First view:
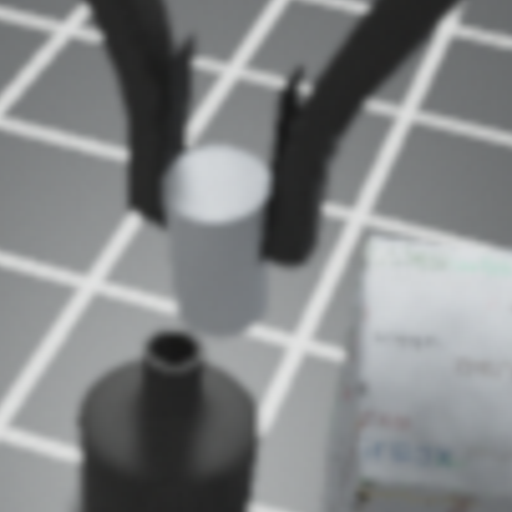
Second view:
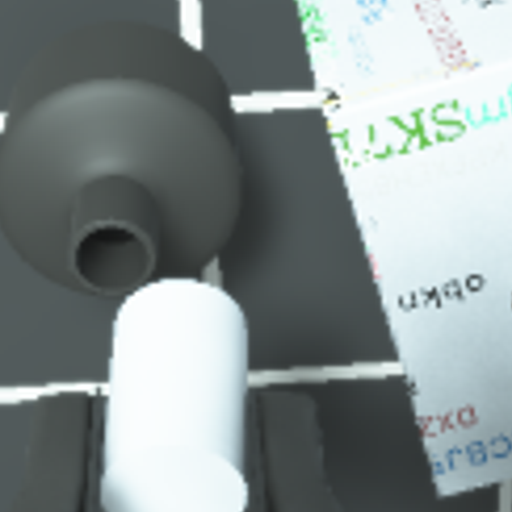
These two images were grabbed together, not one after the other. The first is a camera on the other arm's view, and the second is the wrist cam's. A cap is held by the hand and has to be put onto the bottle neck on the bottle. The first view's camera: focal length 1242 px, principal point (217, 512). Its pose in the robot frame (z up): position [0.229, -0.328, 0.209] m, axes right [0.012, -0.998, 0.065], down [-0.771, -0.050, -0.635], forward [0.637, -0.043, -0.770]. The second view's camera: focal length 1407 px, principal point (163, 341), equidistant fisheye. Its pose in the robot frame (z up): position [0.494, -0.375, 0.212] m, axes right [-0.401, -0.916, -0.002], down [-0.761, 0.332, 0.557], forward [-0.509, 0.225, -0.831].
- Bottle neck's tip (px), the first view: (173, 348)
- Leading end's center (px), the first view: (221, 303)
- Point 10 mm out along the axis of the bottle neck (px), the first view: (175, 309)
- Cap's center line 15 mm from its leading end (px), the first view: (218, 244)
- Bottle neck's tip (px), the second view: (111, 259)
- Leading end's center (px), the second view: (181, 328)
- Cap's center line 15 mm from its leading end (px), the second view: (177, 410)
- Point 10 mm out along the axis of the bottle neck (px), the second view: (109, 297)
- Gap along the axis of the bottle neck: 16 mm
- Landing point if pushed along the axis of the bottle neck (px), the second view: (180, 265)
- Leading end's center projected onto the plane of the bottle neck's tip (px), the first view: (215, 367)
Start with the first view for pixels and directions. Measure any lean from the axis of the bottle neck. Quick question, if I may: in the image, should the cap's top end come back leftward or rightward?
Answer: It should come back 5° rightward.
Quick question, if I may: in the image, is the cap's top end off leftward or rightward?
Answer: It is off 5° leftward.
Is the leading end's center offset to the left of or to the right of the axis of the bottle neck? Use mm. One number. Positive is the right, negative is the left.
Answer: 8
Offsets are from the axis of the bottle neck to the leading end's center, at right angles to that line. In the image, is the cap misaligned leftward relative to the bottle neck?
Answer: No
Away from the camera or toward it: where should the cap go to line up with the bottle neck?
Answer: Away from it
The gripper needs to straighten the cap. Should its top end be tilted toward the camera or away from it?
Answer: away
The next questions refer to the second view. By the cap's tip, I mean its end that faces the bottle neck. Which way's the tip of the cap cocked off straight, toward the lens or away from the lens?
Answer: Toward
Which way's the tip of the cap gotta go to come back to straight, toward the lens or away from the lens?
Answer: Away
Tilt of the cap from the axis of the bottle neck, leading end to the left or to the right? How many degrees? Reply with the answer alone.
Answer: Right, 2°
